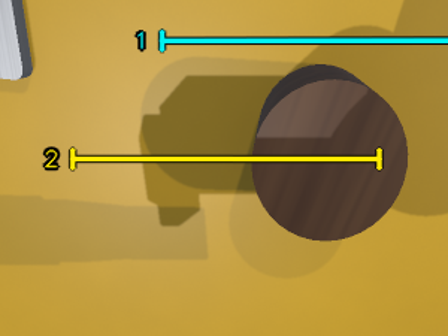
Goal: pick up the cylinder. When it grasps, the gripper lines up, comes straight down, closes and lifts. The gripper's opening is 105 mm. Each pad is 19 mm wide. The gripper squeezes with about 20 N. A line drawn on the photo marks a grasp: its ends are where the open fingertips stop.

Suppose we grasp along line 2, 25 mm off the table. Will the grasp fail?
Yes
